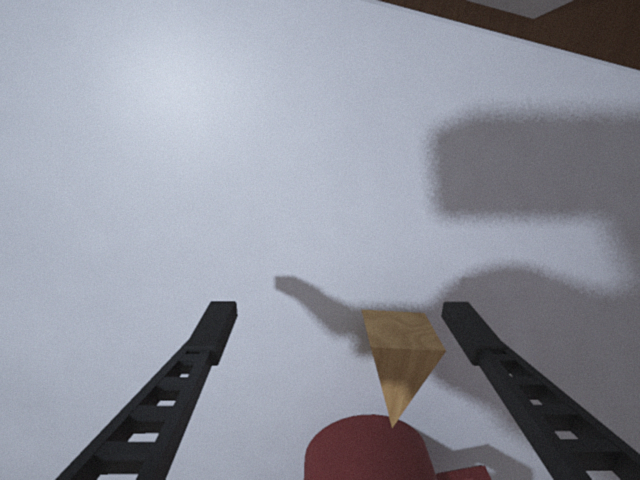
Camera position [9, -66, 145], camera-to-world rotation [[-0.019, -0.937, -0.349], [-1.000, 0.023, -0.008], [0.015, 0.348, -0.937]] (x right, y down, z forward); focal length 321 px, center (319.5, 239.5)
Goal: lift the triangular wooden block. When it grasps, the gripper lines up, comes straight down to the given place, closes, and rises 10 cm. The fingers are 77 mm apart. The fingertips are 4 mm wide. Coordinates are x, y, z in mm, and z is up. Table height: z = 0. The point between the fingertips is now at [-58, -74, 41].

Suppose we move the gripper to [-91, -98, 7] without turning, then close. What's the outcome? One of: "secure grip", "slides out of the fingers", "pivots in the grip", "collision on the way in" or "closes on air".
secure grip

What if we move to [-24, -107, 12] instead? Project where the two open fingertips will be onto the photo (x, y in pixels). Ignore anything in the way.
[321, 200] and [502, 202]

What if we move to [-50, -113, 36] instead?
[340, 281] and [540, 281]

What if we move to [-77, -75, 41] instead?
[243, 349] and [436, 349]
